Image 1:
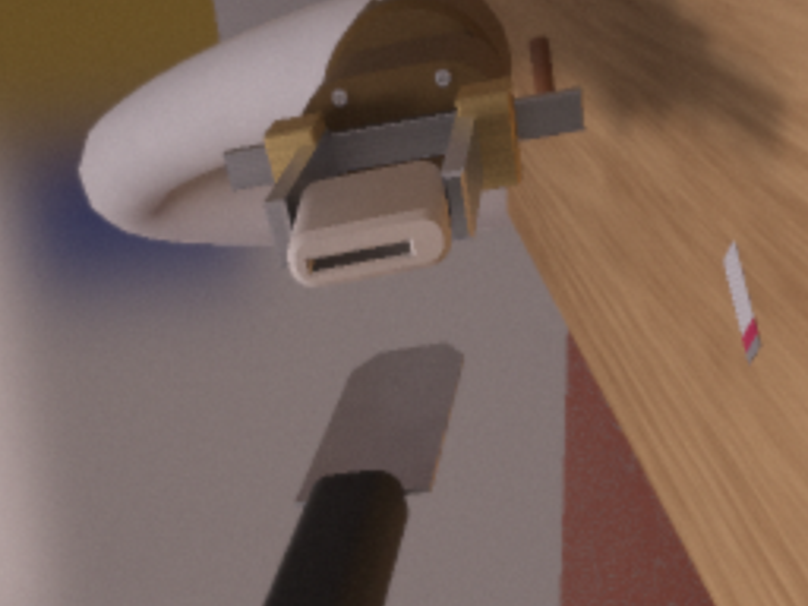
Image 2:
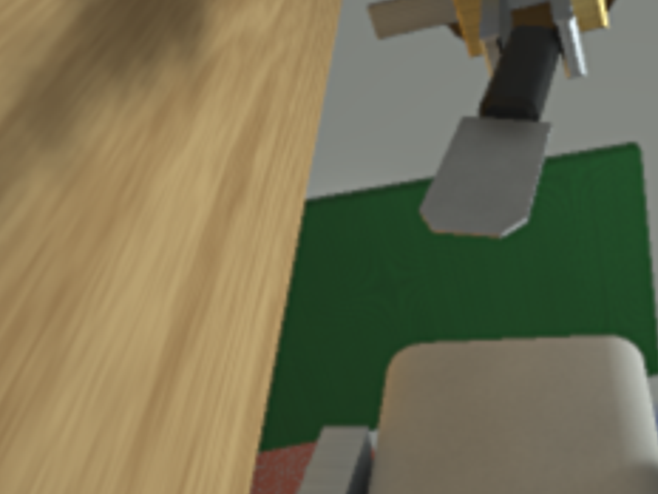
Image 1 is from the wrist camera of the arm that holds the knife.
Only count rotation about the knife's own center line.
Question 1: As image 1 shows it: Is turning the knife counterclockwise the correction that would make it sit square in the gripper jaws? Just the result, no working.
no
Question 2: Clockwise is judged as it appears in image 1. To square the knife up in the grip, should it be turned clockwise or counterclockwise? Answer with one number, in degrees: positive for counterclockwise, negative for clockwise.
-14
